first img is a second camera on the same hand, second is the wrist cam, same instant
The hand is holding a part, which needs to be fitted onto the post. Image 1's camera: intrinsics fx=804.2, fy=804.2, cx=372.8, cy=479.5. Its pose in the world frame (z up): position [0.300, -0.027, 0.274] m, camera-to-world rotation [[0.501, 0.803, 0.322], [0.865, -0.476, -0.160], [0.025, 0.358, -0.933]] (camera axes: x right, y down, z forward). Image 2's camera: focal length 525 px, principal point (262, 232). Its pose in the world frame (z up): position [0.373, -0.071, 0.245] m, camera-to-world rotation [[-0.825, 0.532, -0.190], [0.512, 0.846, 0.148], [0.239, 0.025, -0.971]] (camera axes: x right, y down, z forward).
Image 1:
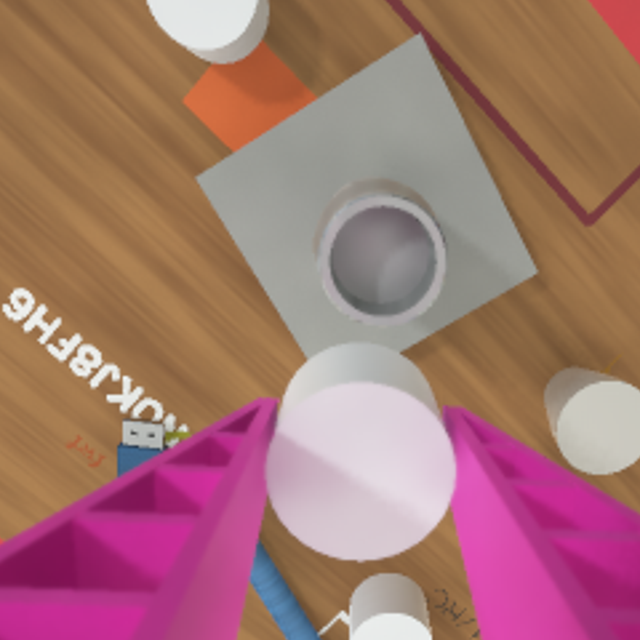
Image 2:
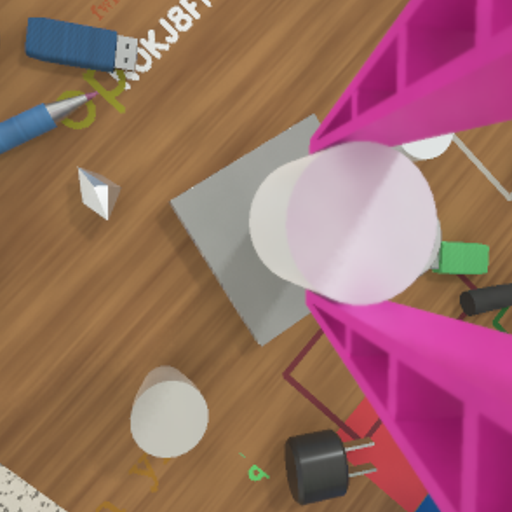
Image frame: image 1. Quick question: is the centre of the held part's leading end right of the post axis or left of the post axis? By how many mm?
left, 5 mm
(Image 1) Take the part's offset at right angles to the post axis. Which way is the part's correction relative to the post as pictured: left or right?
Right
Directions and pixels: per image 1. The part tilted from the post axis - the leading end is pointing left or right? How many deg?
0°
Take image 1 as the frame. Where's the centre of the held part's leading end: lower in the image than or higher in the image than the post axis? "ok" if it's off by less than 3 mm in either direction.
lower
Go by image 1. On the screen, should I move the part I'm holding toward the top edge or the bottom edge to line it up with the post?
top
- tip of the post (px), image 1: (383, 262)
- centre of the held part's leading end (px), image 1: (359, 419)
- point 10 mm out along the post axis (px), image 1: (385, 268)
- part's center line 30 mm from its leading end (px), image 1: (360, 474)
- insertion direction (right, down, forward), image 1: [-0.02, -0.36, 0.93]
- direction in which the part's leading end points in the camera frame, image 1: [-0.03, -0.36, 0.93]
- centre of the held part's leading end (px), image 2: (309, 222)
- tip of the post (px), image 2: (401, 236)
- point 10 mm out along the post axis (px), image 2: (421, 237)
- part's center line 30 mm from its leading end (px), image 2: (363, 223)
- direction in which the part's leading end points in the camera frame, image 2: [-0.24, -0.03, 0.97]
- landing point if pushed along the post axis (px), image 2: (299, 221)
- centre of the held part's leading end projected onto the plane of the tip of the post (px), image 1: (358, 407)
